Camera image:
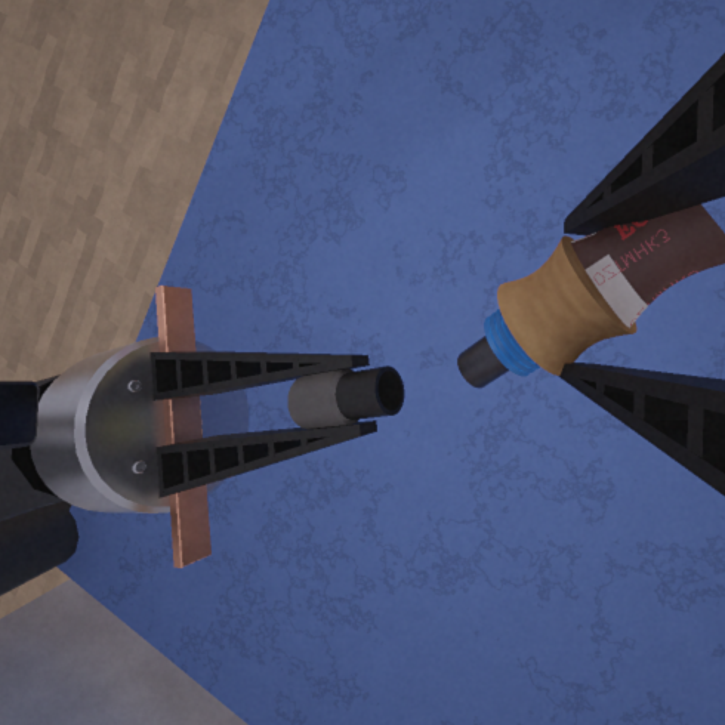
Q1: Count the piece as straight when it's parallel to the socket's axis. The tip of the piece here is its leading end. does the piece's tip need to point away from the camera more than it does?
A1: no
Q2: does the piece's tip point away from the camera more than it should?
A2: yes
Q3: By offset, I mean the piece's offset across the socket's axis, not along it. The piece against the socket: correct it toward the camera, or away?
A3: toward the camera
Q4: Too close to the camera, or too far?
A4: Too far.
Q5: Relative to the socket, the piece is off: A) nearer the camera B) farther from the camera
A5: B
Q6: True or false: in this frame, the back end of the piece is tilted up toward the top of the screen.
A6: True
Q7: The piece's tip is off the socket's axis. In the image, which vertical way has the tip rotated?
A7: Down
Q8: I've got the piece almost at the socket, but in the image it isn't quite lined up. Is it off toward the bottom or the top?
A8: top
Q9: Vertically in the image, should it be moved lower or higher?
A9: Lower
